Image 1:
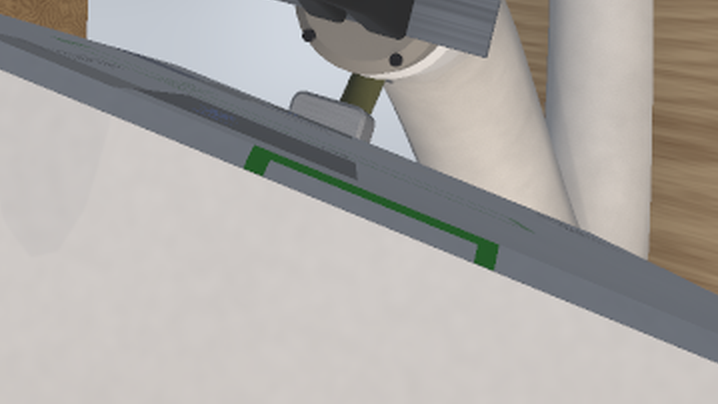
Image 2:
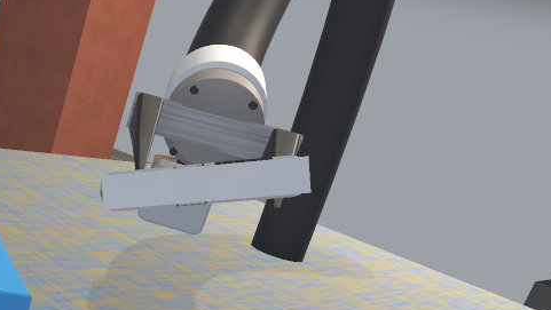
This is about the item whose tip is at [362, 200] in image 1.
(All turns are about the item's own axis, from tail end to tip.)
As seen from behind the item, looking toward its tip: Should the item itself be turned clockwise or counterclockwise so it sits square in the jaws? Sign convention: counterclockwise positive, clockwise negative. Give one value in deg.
21
